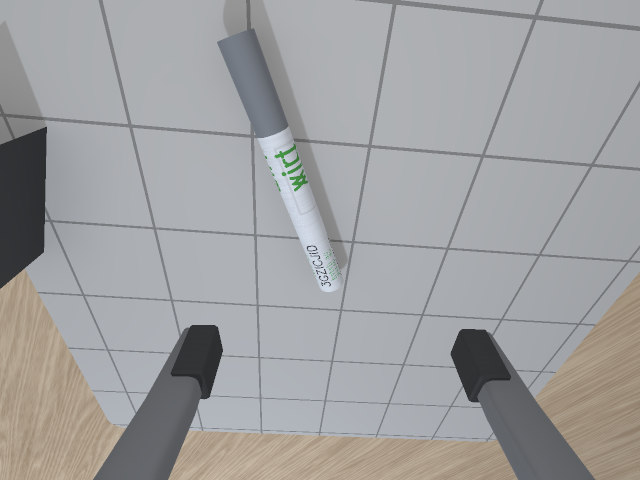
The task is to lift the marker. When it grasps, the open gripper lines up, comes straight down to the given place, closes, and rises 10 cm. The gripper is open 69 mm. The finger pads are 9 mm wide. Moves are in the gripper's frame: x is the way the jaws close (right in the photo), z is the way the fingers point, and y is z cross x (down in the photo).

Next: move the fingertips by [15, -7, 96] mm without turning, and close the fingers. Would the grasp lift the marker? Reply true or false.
false
